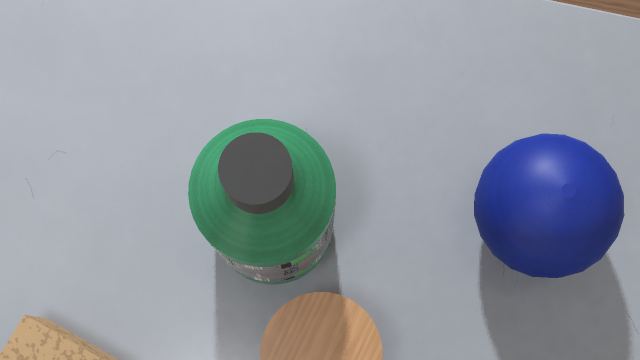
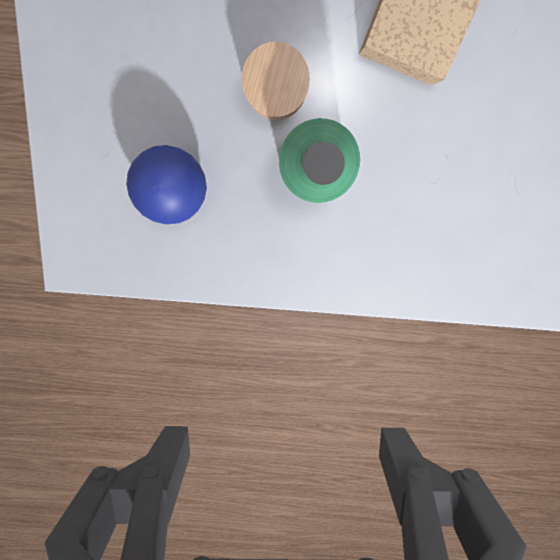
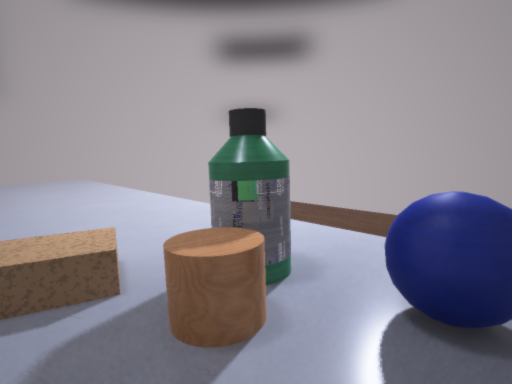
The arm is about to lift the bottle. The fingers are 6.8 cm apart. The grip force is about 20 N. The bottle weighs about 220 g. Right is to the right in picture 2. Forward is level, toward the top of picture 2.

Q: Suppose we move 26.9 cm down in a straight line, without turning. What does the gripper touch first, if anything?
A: Nothing
